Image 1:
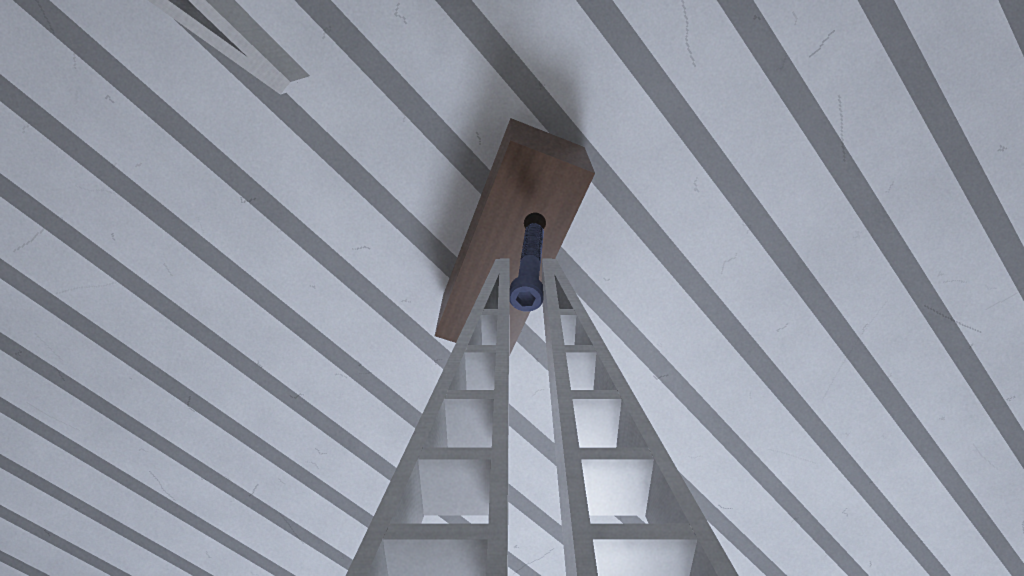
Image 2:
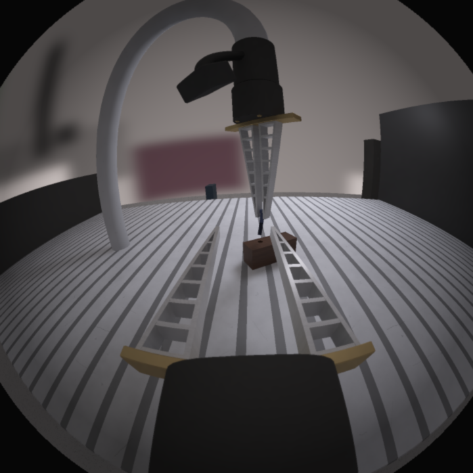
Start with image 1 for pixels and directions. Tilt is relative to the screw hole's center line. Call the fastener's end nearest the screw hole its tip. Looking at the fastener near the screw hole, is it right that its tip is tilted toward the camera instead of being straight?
Yes
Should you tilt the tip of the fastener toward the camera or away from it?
away
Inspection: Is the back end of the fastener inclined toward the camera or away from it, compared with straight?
The back end is inclined 6° away from the camera.
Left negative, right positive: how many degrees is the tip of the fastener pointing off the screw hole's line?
6°
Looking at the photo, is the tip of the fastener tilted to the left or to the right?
To the right.
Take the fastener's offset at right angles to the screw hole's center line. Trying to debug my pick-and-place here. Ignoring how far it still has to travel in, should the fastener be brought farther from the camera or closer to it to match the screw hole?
Farther
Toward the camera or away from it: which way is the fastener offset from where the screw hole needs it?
Toward
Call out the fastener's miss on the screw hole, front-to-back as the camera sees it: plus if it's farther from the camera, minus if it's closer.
-2.1 mm
